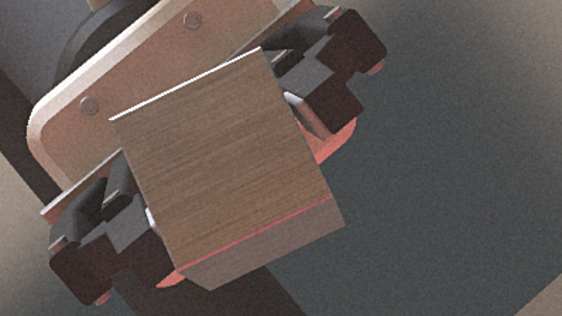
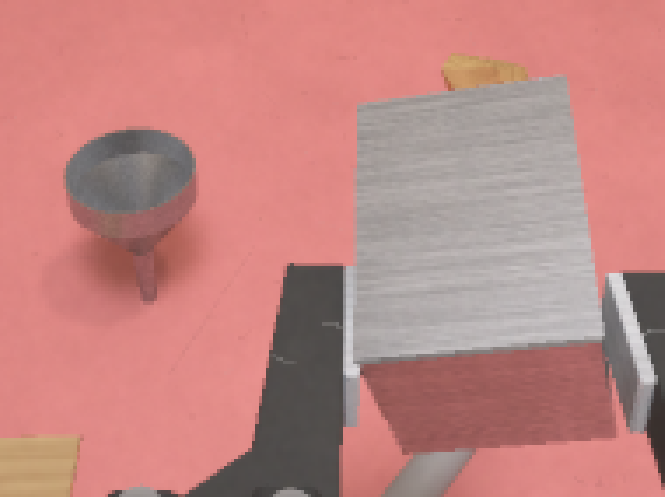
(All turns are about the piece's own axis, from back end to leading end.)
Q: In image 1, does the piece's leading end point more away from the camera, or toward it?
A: Toward
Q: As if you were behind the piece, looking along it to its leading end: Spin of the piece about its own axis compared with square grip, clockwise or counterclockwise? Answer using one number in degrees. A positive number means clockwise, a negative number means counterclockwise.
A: -15
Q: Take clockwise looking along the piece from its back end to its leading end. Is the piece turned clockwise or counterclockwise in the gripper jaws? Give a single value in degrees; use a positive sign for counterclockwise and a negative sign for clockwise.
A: +15
